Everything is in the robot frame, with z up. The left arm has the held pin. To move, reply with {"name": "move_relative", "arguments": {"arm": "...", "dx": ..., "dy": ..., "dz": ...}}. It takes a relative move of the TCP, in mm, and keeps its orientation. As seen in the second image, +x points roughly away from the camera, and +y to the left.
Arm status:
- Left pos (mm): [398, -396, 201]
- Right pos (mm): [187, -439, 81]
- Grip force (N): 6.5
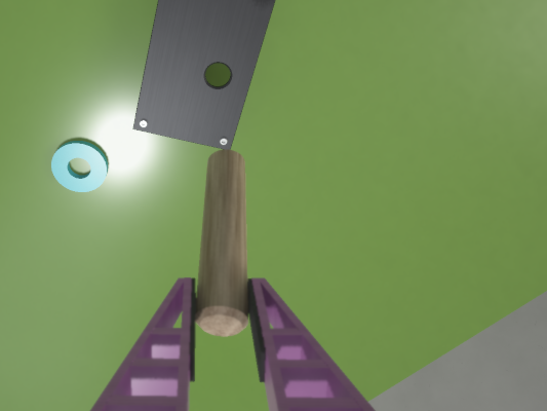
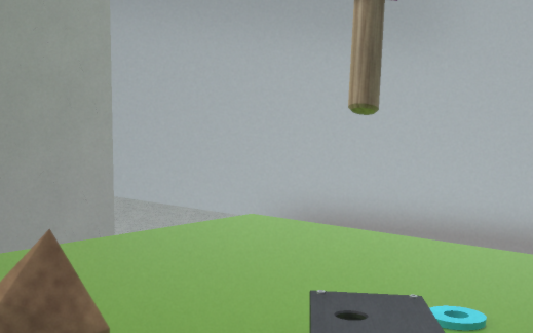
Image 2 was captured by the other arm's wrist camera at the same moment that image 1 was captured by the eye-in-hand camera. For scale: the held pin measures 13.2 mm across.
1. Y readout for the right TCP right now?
-439 mm
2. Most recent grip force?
6.5 N
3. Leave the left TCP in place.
{"name": "move_relative", "arguments": {"arm": "left", "dx": 0, "dy": 0, "dz": 0}}
